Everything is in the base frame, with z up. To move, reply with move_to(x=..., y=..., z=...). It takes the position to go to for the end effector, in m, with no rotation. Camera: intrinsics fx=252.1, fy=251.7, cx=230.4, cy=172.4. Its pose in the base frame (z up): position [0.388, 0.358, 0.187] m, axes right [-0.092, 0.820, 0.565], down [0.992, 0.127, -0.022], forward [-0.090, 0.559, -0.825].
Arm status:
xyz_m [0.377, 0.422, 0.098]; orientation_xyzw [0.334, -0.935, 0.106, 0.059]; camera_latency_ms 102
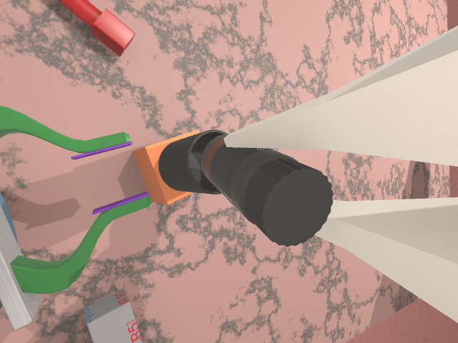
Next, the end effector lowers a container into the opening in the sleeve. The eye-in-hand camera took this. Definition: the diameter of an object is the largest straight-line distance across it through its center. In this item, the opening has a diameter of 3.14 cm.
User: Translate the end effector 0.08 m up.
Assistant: move_to(x=0.377, y=0.422, z=0.178)

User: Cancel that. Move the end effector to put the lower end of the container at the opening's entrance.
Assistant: move_to(x=0.378, y=0.420, z=0.093)
